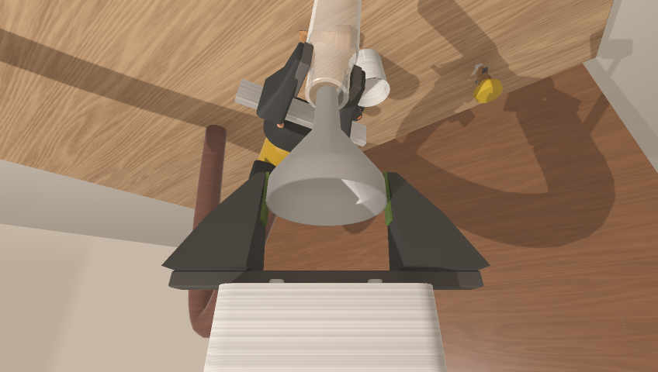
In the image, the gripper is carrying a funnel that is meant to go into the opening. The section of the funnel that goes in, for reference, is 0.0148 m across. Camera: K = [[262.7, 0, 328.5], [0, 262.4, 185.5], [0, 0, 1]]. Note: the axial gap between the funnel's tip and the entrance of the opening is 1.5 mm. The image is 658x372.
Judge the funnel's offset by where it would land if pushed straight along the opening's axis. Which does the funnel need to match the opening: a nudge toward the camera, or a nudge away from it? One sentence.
It needs a nudge away from the camera.

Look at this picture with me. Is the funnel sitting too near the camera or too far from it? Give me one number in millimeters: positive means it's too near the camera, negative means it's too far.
+3 mm

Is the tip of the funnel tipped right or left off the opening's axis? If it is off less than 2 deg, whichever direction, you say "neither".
left

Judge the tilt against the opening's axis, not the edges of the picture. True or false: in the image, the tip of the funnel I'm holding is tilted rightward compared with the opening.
False
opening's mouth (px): (326, 96)
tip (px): (327, 94)
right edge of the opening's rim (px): (344, 98)
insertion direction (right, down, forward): [0.08, -0.88, 0.46]
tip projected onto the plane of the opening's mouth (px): (327, 92)
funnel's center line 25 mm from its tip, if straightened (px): (322, 128)
